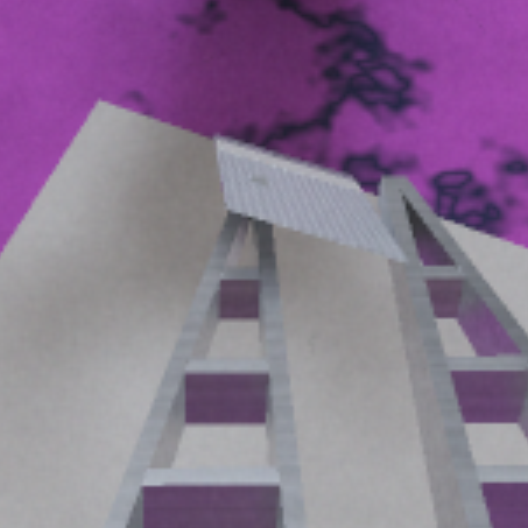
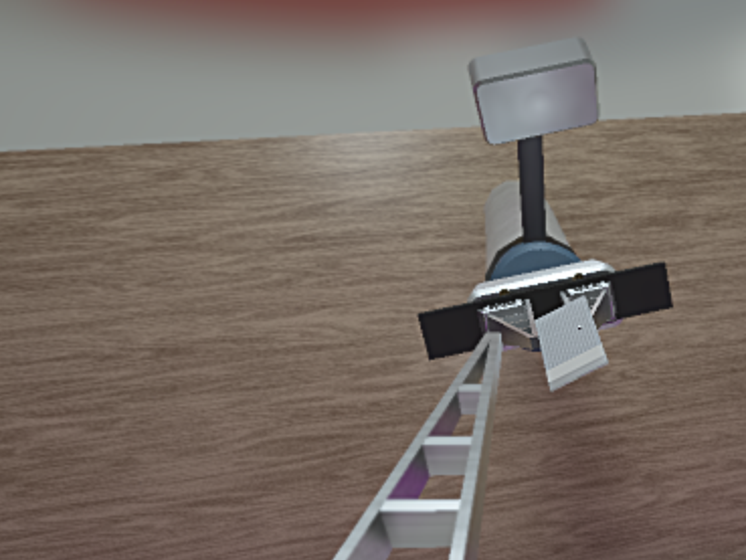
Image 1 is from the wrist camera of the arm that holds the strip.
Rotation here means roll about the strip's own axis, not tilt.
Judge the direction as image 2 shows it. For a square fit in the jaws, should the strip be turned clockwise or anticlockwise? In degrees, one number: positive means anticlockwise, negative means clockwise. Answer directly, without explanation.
-18

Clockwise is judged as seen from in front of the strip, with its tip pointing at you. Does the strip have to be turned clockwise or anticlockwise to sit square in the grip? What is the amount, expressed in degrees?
clockwise, 18°

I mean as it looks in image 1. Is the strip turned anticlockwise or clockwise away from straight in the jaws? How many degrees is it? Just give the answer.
clockwise, 18°
